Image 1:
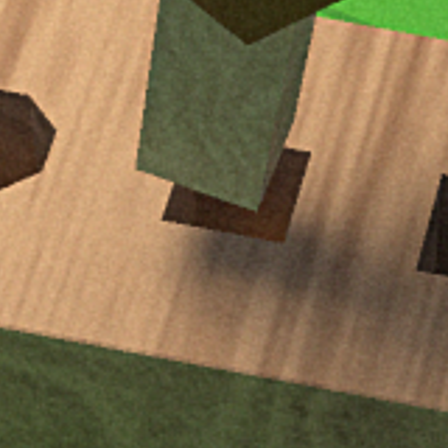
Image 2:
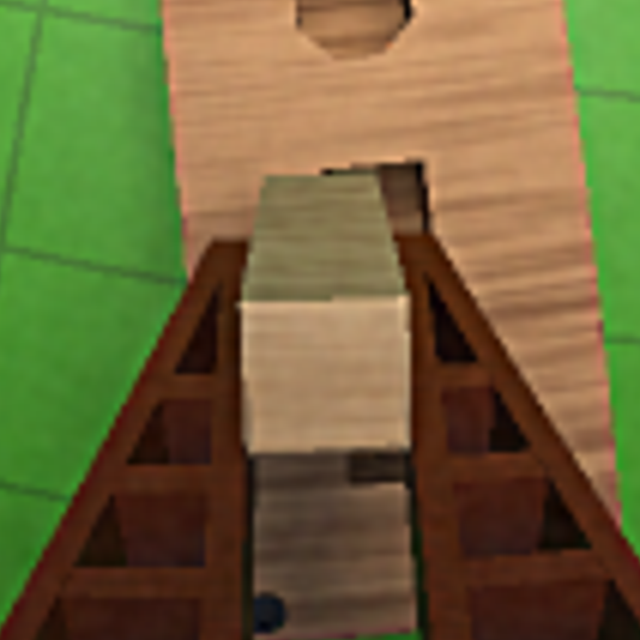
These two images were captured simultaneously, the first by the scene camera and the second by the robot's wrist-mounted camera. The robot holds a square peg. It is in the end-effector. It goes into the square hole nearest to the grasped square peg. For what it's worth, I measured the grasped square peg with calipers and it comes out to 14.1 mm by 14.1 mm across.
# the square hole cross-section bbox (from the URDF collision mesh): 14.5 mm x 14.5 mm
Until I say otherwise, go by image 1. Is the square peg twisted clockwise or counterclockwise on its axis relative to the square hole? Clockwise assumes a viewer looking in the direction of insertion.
clockwise
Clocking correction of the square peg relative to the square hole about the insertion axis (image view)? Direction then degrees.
CCW 4 deg
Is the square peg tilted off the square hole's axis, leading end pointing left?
yes
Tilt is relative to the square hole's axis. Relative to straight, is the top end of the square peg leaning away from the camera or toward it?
It leans 3 degrees toward the camera.
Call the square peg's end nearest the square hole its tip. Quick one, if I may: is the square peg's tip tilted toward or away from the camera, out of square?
Away
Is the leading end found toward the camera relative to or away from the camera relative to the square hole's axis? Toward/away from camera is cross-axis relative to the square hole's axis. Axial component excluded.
toward
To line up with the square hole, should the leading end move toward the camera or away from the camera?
away
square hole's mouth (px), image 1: [237, 185]
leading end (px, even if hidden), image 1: [214, 149]
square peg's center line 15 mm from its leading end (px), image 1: [231, 55]
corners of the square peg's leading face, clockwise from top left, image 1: [178, 90], [285, 128], [251, 209], [142, 171]
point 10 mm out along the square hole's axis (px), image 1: [235, 124]
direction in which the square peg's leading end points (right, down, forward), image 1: [-0.20, 0.46, 0.86]
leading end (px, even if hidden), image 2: [321, 226]
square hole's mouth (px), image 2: [377, 217]
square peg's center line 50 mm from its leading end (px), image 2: [325, 341]
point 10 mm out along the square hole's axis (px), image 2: [380, 222]
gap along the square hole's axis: 1.37 cm
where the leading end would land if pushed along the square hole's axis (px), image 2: [320, 219]
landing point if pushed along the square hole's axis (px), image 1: [217, 233]
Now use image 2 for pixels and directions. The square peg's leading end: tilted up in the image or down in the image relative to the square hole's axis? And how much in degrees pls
up, 8 deg
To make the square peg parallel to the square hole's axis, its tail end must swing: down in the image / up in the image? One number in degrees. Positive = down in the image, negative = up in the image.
-8
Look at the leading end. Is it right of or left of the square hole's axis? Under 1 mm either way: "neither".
left
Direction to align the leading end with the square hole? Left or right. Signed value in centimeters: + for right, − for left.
0.76
